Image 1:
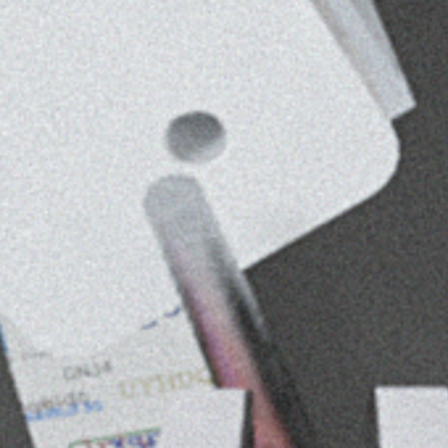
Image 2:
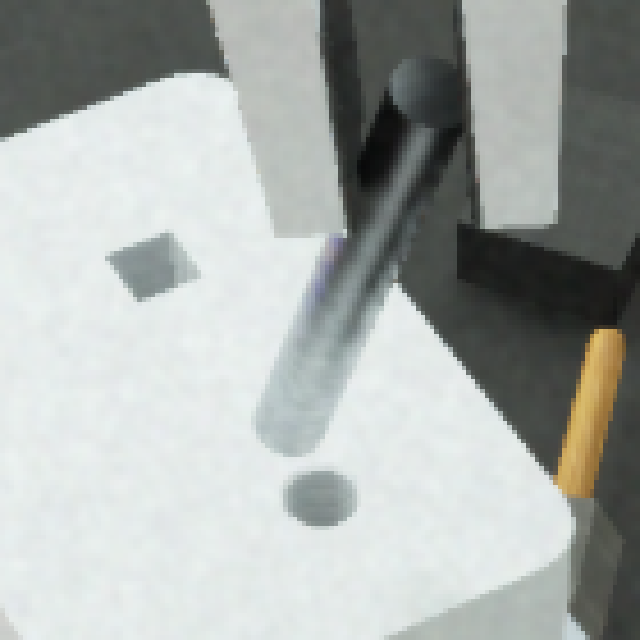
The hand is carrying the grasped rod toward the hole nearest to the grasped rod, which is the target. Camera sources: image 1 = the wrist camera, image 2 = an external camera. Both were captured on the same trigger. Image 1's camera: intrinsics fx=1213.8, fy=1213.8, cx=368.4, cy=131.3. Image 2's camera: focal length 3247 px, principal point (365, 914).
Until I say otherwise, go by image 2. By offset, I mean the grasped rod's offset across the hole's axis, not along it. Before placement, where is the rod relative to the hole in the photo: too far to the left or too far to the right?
It's too far to the left.
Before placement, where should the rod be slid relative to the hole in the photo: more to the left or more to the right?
It should be slid more to the right.
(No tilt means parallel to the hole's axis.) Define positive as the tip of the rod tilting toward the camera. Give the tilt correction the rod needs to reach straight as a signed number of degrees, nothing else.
11
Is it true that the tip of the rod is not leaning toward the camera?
Yes
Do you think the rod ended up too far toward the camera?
Yes
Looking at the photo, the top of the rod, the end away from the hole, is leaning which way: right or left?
right
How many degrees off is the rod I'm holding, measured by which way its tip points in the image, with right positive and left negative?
-14°
